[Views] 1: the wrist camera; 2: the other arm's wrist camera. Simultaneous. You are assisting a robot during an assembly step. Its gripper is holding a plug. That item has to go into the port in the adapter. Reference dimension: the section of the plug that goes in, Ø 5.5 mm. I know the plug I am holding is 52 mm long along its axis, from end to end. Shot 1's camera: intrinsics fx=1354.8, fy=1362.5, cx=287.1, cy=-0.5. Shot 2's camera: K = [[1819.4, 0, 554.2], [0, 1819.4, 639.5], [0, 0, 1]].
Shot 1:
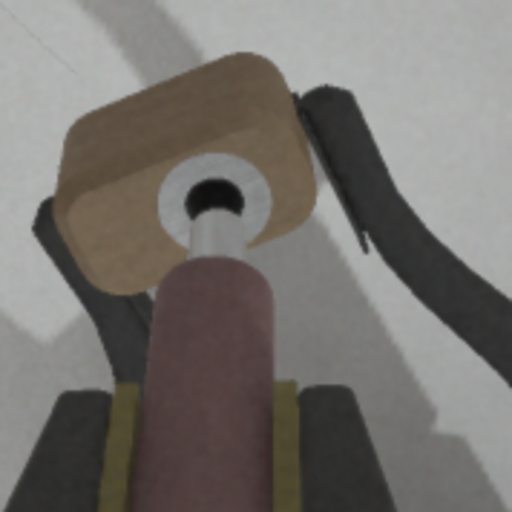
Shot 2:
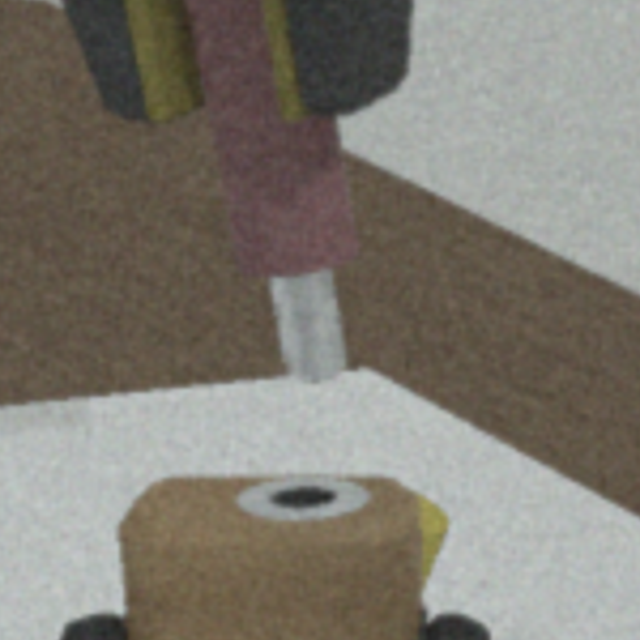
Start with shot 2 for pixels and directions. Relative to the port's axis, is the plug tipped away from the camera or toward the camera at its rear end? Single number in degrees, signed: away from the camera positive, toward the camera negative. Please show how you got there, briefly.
If it were straight, the plug would be seen about 75° from end-on
It's seen about 71° from end-on
Its rear end leans 75 - 71 = 4° toward the camera, so its leading end points away from the camera
=> -4
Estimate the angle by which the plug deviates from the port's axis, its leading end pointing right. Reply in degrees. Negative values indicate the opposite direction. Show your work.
Leading end at x=317, y=376
30 mm back along its center line: x=259, y=36
If it were straight, that would be at x=299, y=30
The difference has a component of 40.3 px left
At about 12.0 px/mm, that's 40.3 / 12.0 = 3.4 mm
Its rear end leans asin(3.4 / 30) = 7° that way, so its leading end points right
=> 7
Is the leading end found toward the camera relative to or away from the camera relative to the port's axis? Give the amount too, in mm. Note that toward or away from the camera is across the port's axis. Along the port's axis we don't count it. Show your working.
Shot 2: leading end at x=317, y=376, port at x=303, y=498
Shot 1: leading end at x=218, y=227, port at x=214, y=203
Let g be the gap along the axis, d the offset away from shot 2's camera, and s the offset to the right in shot 2
s ≈ 1.9 mm
In shot 2 it looks 11.0 mm out along the axis: 0.95 g + 0.32 d = 11.0
In shot 1 it looks 2.3 mm out along the axis: 0.49 g - 0.76 d - 0.42 s = 2.3
Solving: g = 10.6 mm, d = 2.8 mm
=> Away, 2.8 mm
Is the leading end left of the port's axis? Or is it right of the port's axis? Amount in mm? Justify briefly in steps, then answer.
Leading end at x=317, y=376, port at x=303, y=498
Gap along the axis ≈ 10.7 mm
Pushed straight in, it lands at x=323, y=487
Its miss has a component of 21.0 px right
Scale that way ≈ 10.86 px/mm
Offset = 21.0 / 10.86 = 1.9 mm
=> Right, 1.9 mm
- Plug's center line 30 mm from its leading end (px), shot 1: x=205, y=467
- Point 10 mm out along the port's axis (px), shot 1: x=216, y=254
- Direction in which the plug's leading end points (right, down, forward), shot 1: [-0.01, -0.47, 0.88]
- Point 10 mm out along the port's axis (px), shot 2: x=297, y=392
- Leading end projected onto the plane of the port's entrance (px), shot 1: x=215, y=174
